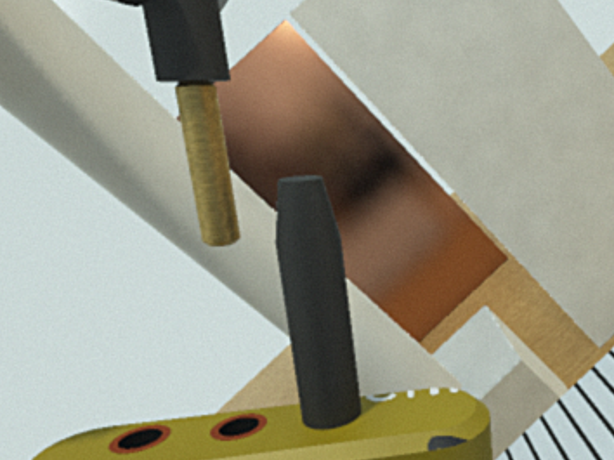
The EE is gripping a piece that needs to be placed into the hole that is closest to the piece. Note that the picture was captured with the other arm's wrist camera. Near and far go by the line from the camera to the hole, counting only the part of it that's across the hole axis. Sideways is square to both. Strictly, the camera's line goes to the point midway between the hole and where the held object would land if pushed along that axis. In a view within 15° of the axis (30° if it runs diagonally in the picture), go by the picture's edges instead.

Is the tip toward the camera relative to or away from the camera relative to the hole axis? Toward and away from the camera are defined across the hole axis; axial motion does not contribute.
away
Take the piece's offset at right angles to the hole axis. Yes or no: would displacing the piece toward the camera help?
Yes
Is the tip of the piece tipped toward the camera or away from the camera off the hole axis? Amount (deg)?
1° toward
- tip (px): (222, 244)
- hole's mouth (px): (239, 426)
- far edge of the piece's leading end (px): (221, 241)
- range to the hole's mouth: 8.8 cm
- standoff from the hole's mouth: 22.4 mm
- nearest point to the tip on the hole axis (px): (206, 248)
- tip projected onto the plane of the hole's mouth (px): (253, 417)
